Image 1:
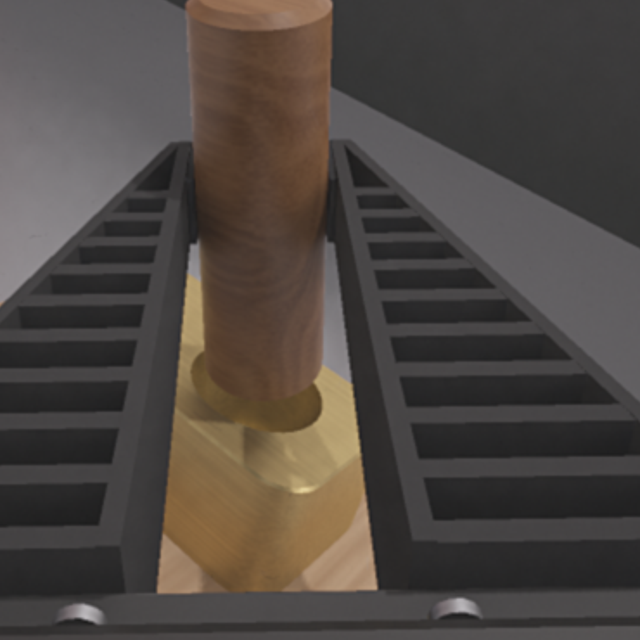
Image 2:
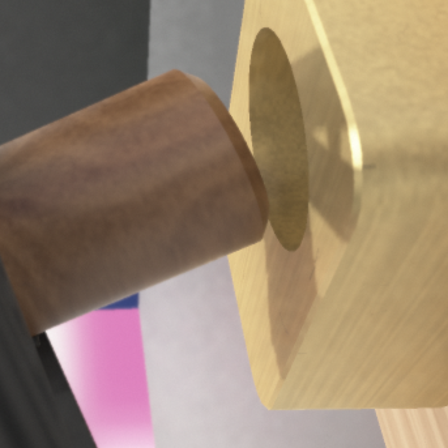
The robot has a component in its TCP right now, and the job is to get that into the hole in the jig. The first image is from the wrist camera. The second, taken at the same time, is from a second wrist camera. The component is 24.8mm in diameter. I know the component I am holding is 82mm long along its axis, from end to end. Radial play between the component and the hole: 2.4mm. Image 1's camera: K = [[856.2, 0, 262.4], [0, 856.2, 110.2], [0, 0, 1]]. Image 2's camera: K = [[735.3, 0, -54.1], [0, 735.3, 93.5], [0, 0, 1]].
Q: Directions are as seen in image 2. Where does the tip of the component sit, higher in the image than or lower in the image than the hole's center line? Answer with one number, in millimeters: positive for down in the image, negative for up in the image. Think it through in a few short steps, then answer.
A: Tip at [227, 147], hole at [274, 138]
Gap along the axis ≈ 6.3 mm
Pushed straight in, it lands at [277, 144]
Its miss has a component of 6.1 px down in the image
Scale that way ≈ 7.63 px/mm
Offset = 6.1 / 7.63 = 0.8 mm
Answer: 0.8
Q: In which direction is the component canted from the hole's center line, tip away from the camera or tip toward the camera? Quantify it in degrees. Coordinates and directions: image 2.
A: away, 4°
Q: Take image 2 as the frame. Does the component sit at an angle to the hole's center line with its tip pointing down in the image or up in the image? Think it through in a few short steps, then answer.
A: Tip at [227, 147]
30 mm back along its center line: [19, 237]
If it were straight, that would be at [2, 165]
The difference has a component of 72.3 px down in the image
At about 7.31 px/mm, that's 72.3 / 7.31 = 9.9 mm
Its rear end leans asin(9.9 / 30) = 19° that way, so its tip points up in the image
Answer: up
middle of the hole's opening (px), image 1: [257, 385]
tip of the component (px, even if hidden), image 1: [263, 364]
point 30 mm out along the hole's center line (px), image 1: [298, 263]
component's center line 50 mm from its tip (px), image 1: [261, 157]
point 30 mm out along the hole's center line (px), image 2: [47, 155]
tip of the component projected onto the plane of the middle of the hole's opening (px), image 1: [255, 389]
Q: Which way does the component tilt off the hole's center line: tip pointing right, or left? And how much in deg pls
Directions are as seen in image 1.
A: right, 15°
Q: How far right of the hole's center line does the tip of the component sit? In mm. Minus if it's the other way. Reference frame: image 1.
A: -0.1
